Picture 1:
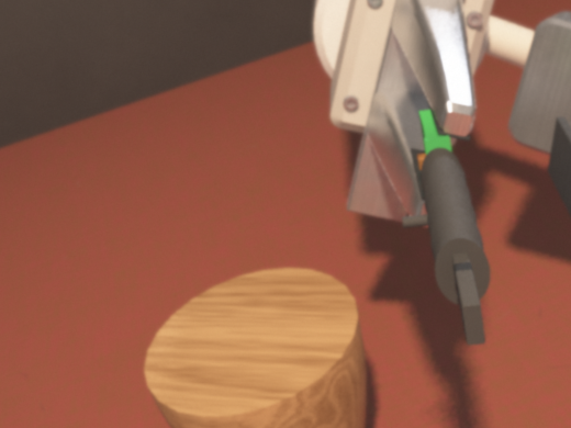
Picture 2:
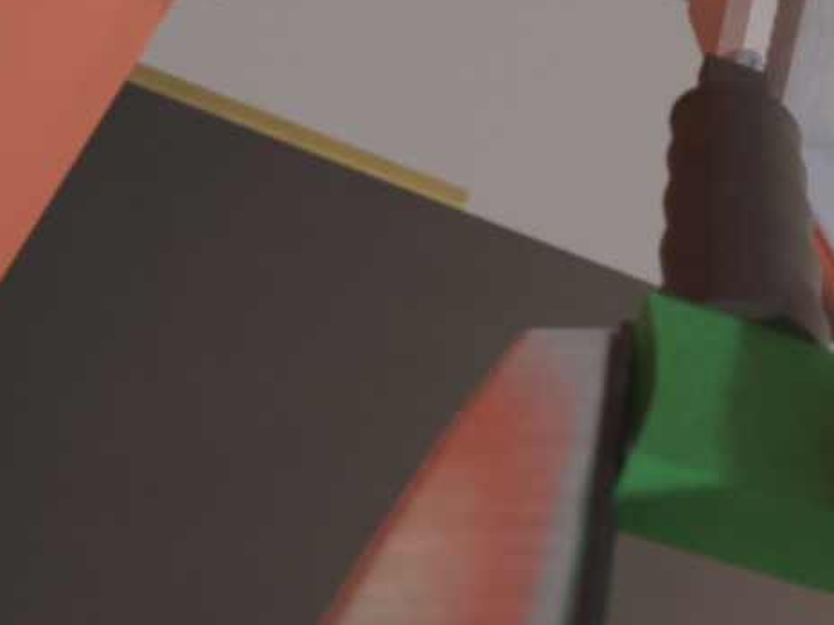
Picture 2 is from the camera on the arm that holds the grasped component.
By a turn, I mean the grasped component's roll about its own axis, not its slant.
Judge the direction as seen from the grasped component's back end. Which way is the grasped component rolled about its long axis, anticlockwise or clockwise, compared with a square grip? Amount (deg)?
20.9° clockwise

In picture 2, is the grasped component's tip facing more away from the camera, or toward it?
away

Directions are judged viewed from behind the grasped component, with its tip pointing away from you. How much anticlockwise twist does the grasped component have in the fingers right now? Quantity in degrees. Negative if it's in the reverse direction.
-20.9

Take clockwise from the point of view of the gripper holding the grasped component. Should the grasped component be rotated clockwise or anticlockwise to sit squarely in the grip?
anticlockwise

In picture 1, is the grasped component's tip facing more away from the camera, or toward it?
toward
